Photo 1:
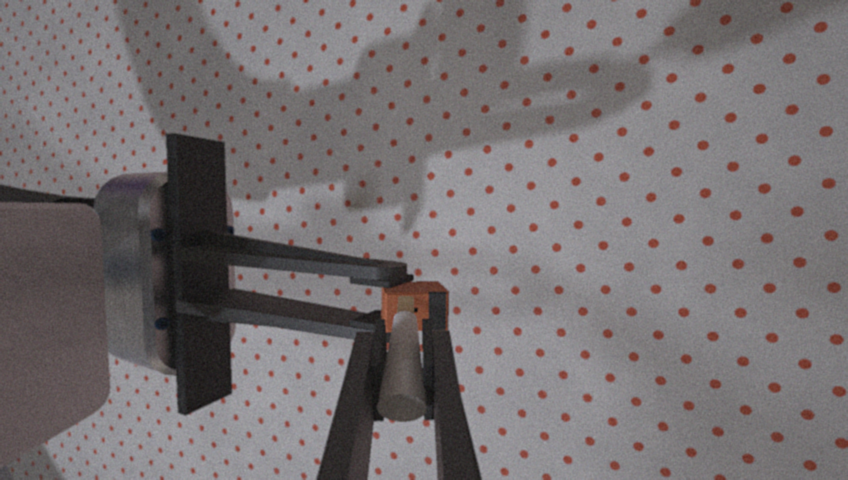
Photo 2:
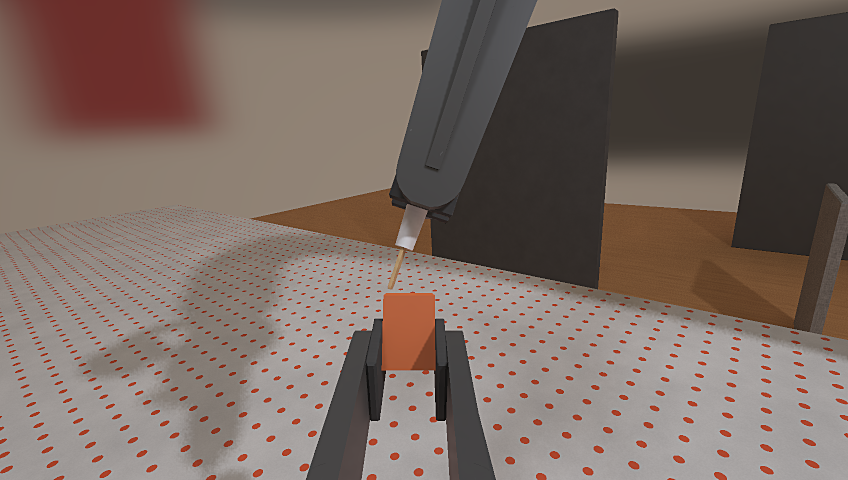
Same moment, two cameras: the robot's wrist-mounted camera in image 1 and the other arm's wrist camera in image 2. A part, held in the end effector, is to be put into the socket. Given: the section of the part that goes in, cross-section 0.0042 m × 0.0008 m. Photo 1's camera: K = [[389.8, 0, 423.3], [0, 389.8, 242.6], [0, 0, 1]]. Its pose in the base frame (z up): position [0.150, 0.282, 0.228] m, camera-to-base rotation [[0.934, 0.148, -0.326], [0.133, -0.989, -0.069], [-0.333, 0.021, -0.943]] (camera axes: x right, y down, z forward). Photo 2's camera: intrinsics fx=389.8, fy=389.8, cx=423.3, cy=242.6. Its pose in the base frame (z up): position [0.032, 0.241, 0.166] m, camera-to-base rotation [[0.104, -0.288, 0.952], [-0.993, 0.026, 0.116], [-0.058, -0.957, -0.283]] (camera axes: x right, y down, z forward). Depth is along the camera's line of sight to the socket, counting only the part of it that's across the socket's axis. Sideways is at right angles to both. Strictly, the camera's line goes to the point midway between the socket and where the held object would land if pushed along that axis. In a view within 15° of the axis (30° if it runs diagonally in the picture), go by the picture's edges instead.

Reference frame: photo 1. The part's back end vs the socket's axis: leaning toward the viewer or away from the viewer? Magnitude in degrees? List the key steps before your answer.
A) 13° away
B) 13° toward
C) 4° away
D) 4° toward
Tip at [406, 297]
30 mm back along its center line: [403, 376]
If it were straight, that would be at [425, 332]
The difference has a component of 32.0 px away from the viewer
At about 4.86 px/mm, that's 32.0 / 4.86 = 6.6 mm
Its back end leans asin(6.6 / 30) = 13° that way, so its tip points toward the viewer
Answer: A

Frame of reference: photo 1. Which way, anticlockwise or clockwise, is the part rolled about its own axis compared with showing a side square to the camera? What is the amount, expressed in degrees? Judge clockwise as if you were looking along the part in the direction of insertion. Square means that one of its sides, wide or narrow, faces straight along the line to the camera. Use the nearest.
clockwise, 3°

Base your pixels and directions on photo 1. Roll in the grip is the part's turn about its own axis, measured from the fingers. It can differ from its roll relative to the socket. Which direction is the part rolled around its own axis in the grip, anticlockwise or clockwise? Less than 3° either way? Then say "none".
clockwise

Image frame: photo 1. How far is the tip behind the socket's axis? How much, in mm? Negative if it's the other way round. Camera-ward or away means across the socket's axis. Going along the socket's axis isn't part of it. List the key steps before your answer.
Photo 1: tip at [406, 297], socket at [409, 310]
Photo 2: tip at [390, 288], socket at [407, 295]
Let g be the gap along the axis, d the offset away from photo 1's camera, and s the offset to the right in photo 1
s ≈ 0.9 mm
In photo 1 it looks -3.5 mm out along the axis: 0.29 g + 0.96 d - 0.01 s = -3.5
In photo 2 it looks 1.4 mm out along the axis: 1.0 g - 0.04 d - 0.08 s = 1.4
Solving: g = 1.3 mm, d = -4.0 mm
Answer: -4.0

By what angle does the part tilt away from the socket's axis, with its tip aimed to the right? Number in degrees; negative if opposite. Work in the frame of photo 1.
+15
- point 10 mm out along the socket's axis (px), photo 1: [414, 320]
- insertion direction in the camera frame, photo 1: [-0.17, -0.09, 0.98]
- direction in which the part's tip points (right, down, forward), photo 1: [-0.02, -0.40, 0.92]
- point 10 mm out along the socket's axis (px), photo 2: [407, 252]
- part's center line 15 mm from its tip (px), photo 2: [410, 227]
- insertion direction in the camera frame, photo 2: [0.00, 0.98, -0.22]
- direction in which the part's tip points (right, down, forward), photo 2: [-0.32, 0.95, -0.08]
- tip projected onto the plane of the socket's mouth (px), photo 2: [389, 294]
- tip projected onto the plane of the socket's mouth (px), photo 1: [405, 295]

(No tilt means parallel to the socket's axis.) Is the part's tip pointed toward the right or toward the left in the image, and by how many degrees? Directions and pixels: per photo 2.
Toward the left, 18°

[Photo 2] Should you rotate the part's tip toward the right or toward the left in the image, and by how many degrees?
Toward the right, 18°

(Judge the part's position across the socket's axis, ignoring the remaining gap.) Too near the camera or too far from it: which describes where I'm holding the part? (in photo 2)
Too near the camera.

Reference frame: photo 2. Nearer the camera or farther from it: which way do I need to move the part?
Farther from it.
